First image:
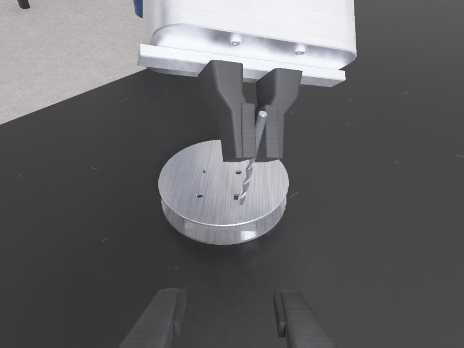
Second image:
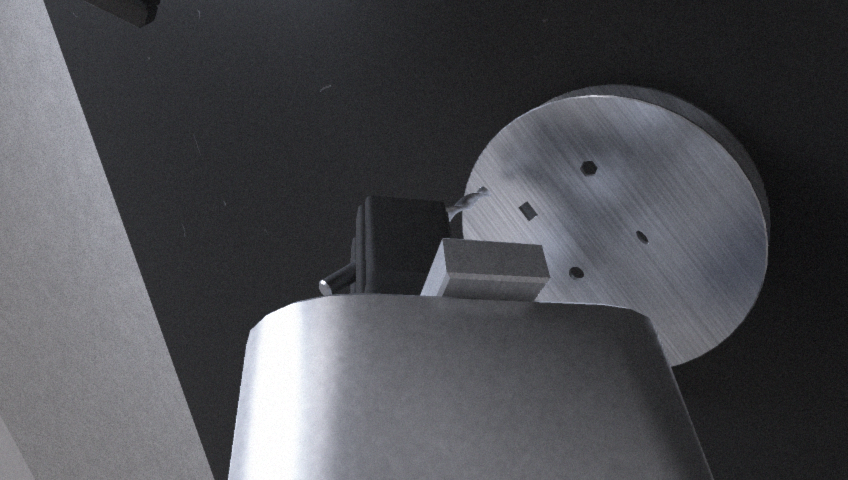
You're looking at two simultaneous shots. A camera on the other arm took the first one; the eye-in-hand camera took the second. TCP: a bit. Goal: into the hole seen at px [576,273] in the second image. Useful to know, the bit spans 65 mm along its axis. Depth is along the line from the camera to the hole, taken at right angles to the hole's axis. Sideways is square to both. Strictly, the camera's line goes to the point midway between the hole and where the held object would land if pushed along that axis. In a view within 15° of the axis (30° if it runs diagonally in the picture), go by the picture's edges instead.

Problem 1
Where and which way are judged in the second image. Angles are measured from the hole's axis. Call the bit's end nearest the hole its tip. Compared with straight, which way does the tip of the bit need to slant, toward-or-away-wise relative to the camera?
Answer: Away from the camera
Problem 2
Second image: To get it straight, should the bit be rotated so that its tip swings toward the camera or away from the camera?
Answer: Away from the camera
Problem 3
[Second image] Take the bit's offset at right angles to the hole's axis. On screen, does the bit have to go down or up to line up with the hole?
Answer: Down
